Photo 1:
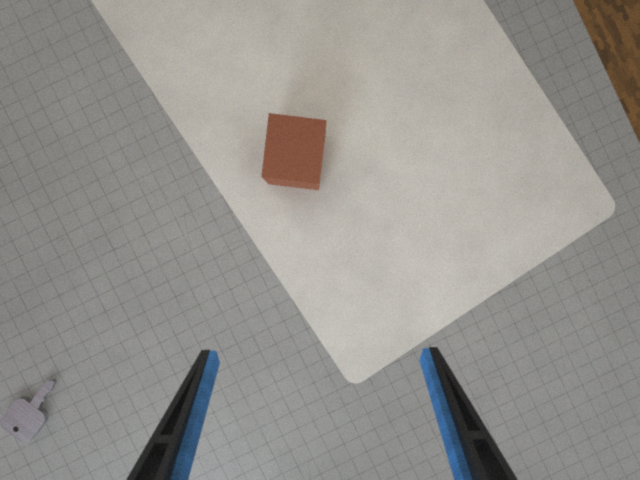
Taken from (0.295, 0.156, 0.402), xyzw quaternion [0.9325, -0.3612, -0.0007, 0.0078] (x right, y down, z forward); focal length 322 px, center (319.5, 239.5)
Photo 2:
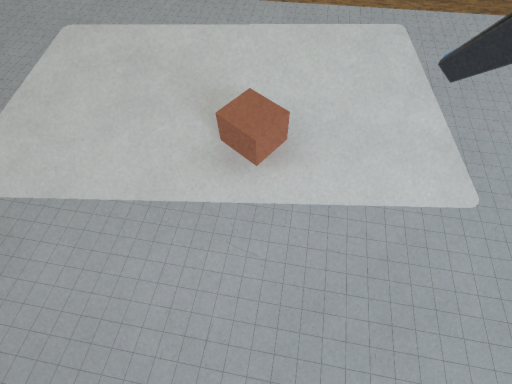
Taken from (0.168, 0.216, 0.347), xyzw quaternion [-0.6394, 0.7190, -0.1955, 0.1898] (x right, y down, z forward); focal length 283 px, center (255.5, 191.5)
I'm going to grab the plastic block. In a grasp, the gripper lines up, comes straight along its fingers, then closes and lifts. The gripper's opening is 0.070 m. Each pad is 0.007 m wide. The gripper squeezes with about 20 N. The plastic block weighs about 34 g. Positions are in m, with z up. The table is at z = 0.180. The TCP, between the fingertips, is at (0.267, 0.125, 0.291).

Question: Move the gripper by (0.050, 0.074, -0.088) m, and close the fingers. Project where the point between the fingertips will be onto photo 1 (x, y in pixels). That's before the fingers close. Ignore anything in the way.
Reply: (298, 158)

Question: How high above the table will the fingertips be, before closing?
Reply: 0.023 m

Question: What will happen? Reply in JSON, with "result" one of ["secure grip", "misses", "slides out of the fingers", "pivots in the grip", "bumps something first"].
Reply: {"result": "secure grip"}

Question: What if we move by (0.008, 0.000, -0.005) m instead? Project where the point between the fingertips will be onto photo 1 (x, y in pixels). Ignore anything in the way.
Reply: (335, 335)

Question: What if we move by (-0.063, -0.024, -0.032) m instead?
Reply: (251, 462)

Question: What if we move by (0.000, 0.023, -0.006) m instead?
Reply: (277, 302)

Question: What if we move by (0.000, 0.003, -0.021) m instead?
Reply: (315, 330)
